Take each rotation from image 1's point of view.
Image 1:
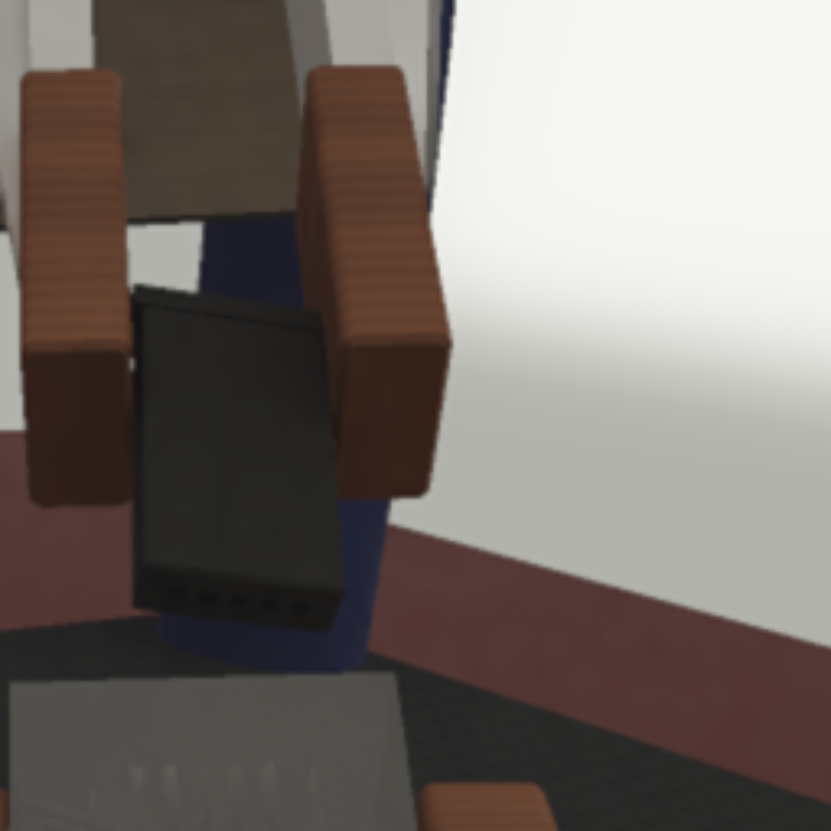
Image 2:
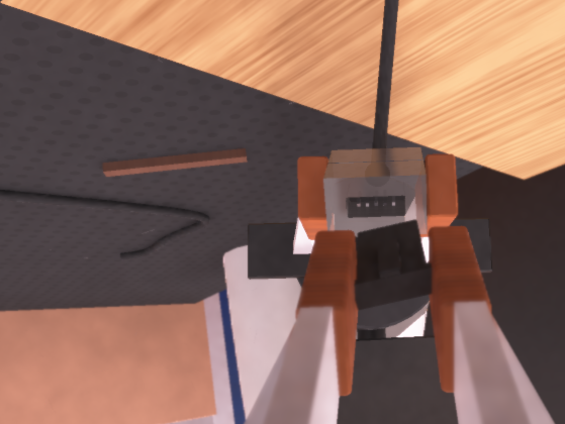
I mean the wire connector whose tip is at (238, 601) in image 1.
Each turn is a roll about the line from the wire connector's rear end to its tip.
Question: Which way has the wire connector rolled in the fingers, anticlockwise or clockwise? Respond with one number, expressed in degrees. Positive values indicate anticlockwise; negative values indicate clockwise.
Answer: -11

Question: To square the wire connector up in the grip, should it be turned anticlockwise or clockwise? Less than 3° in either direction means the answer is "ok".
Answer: anticlockwise

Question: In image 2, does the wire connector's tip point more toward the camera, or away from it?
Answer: away
